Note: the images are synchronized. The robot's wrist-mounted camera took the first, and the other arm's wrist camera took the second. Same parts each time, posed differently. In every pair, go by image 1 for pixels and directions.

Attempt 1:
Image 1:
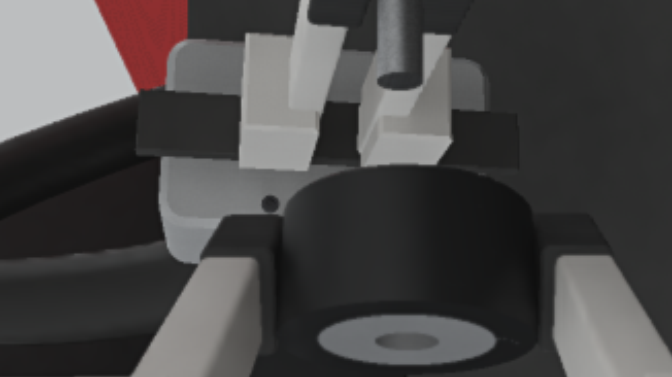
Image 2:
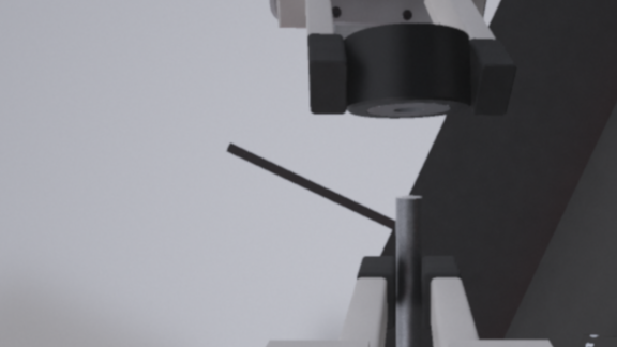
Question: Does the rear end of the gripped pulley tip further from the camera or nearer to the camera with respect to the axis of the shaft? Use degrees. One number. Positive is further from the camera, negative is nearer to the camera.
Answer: -6
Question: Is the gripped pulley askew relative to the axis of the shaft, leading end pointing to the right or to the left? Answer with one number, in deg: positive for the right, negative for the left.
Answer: 1
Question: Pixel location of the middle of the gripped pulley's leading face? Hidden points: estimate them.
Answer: [408, 215]
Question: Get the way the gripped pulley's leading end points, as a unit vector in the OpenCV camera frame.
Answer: [0.00, -0.92, 0.40]

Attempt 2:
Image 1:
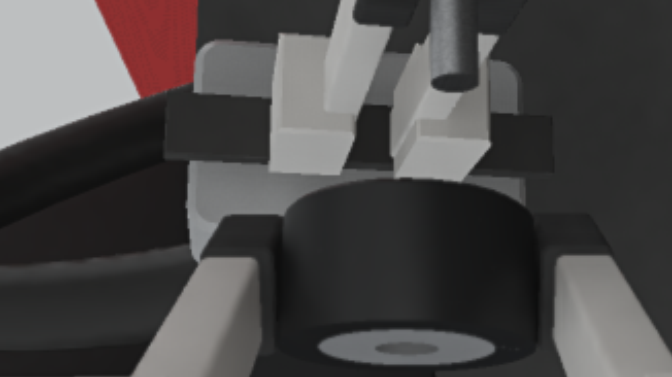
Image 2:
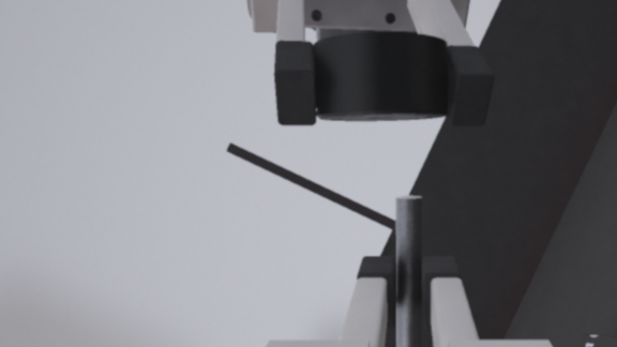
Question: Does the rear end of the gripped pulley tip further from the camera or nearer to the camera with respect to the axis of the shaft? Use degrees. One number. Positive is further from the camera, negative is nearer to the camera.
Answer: -2
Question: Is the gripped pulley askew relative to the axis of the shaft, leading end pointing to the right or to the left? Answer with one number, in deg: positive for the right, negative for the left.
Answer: 1
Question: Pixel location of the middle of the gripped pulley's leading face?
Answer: [408, 219]
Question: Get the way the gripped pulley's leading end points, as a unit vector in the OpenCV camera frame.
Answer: [0.01, -0.95, 0.32]

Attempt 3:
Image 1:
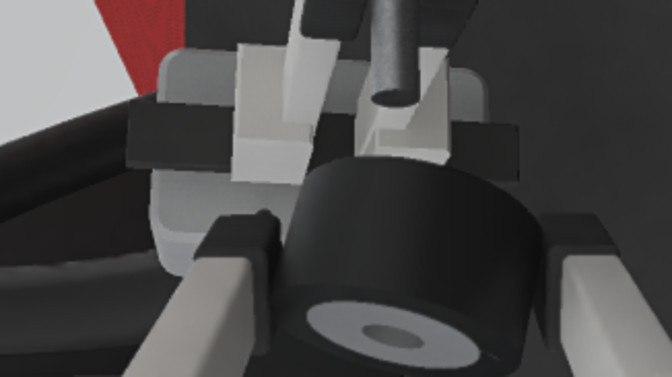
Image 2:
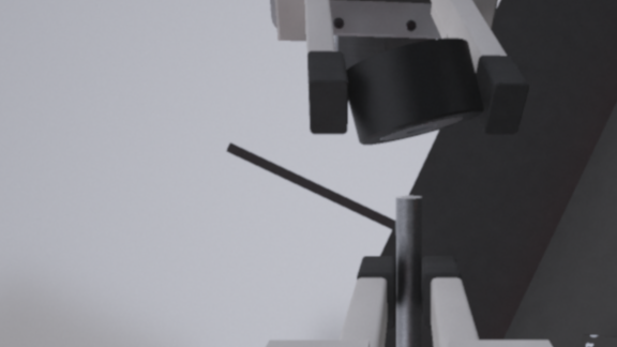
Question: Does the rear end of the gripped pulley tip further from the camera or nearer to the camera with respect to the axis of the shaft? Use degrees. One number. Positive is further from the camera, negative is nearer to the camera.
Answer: -8
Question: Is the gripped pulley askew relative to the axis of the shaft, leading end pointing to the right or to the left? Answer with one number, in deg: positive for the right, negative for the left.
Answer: 13
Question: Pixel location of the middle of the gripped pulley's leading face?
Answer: [422, 215]
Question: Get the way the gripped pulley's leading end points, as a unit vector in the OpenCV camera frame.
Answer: [0.21, -0.89, 0.41]

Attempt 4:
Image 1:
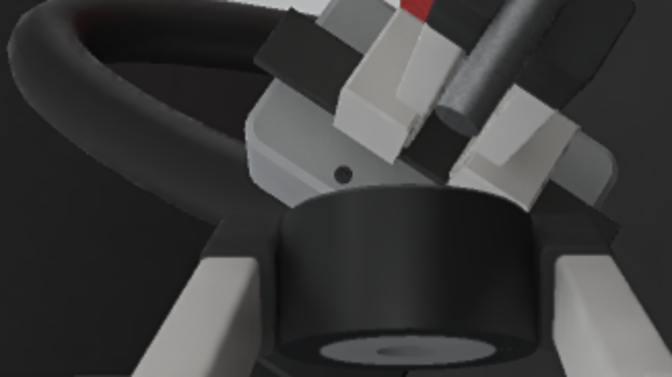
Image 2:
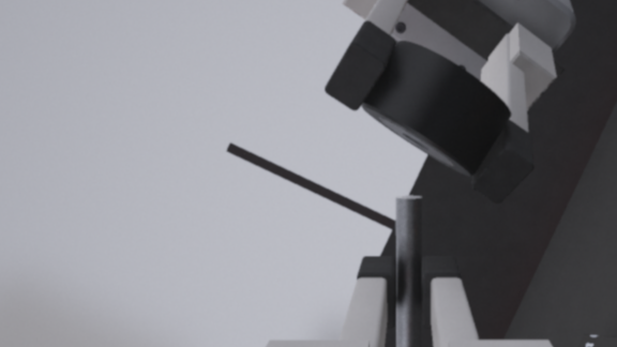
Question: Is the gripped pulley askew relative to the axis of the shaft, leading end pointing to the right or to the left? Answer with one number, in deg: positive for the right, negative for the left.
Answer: -32
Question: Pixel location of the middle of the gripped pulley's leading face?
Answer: [407, 221]
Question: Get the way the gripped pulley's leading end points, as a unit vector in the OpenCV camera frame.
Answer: [-0.01, -0.96, 0.29]

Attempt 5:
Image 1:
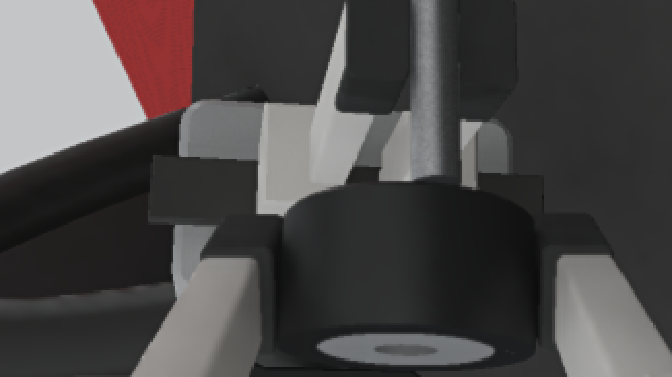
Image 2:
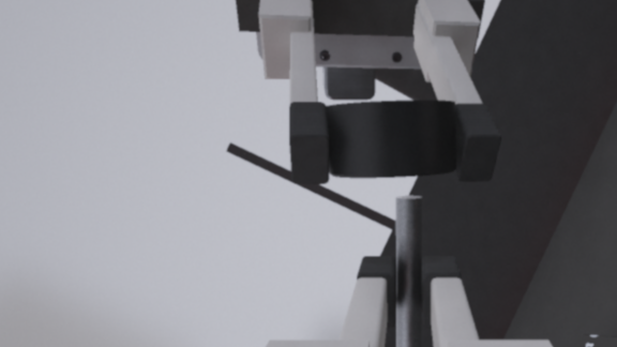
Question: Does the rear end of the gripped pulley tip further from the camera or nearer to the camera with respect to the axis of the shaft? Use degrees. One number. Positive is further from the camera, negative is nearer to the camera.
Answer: -1
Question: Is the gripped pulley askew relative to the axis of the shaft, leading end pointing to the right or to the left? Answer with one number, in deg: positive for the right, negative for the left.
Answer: 2
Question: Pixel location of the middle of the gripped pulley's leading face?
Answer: [409, 220]
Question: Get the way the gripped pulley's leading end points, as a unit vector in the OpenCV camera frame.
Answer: [0.02, -0.95, 0.30]

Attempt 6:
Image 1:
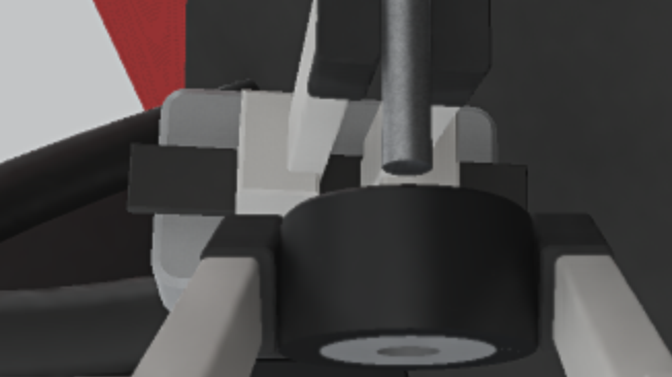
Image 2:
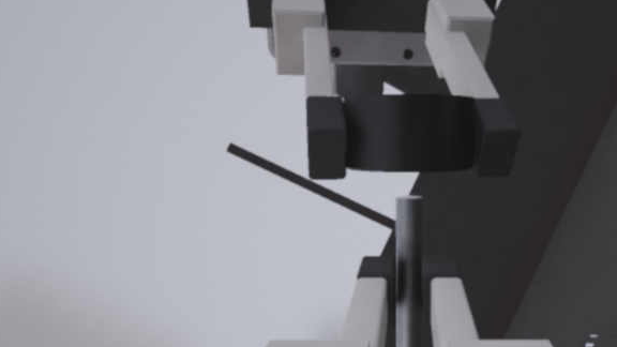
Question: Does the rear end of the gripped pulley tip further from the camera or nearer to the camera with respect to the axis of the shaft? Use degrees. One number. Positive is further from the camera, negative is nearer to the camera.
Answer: 0
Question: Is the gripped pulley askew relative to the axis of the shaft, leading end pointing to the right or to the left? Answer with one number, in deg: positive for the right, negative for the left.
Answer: 0
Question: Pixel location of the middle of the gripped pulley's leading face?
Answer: [407, 221]
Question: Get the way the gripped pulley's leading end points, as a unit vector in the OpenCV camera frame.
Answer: [-0.01, -0.96, 0.29]
